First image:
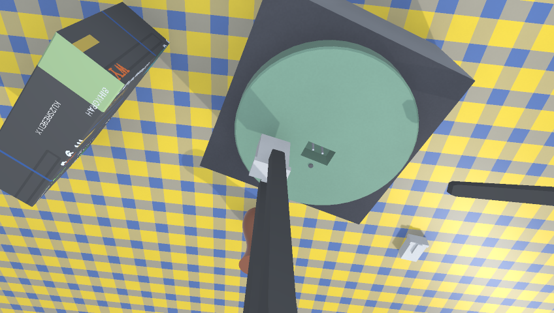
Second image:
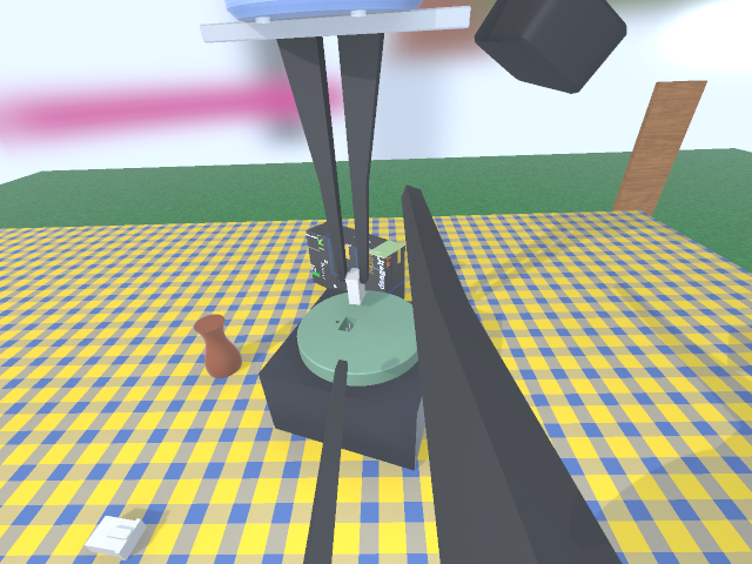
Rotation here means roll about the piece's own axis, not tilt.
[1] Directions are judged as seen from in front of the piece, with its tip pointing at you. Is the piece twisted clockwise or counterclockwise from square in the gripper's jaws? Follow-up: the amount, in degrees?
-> 0°
